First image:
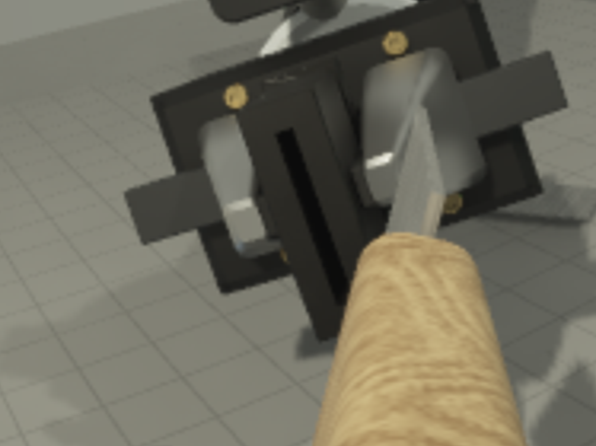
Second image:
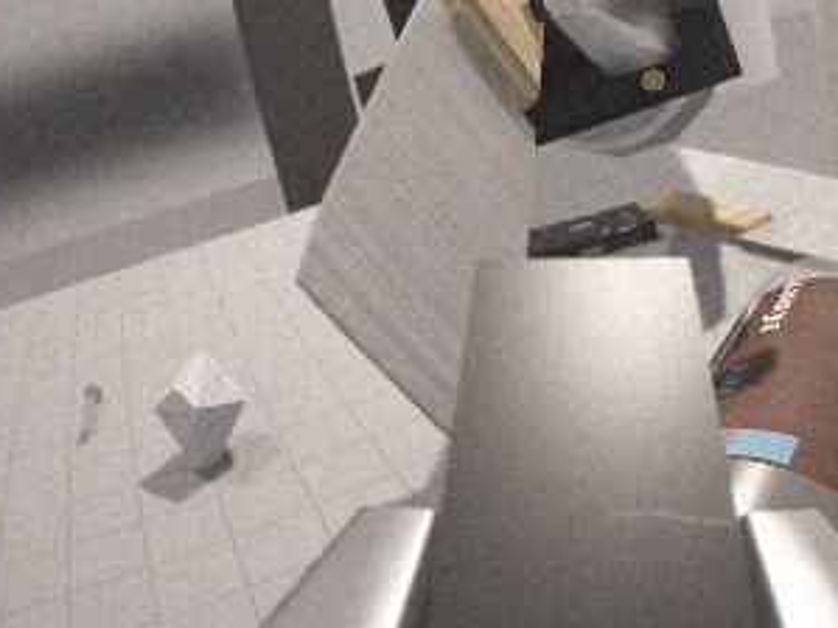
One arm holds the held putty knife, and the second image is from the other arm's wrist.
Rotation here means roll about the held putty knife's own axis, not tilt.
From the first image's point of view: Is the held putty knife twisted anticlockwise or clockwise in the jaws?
Clockwise

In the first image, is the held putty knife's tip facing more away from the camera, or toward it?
Away

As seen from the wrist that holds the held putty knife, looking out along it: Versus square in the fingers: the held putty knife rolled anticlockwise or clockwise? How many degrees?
Clockwise, 11.8°
